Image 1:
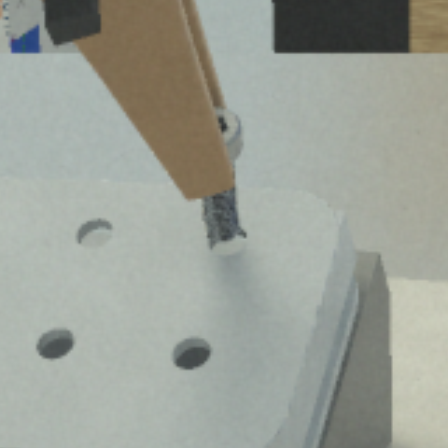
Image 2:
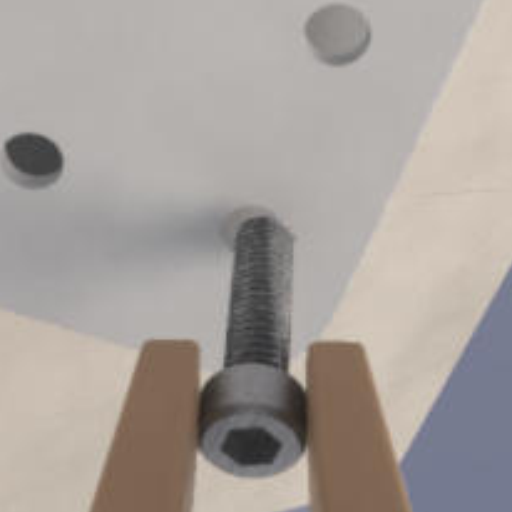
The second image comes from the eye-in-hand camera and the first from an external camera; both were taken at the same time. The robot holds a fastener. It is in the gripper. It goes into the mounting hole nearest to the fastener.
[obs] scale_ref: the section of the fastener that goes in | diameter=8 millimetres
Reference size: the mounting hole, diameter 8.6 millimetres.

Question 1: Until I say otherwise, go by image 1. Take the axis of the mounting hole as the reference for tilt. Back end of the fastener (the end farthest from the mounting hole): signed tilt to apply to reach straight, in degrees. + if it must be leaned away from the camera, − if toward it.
3°
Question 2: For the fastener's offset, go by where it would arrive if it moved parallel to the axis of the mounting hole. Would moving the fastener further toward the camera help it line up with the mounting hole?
Yes
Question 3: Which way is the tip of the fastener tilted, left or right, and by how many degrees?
Left, 8 degrees
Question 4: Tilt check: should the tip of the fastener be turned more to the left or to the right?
right
